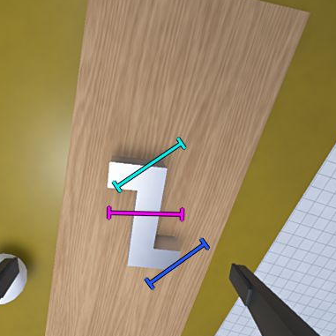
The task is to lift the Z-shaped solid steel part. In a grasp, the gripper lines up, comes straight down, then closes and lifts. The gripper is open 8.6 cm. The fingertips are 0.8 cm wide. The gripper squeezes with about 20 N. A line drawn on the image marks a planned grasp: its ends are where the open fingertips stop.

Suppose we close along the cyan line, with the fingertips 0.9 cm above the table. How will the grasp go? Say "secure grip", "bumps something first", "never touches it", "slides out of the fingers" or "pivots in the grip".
pivots in the grip
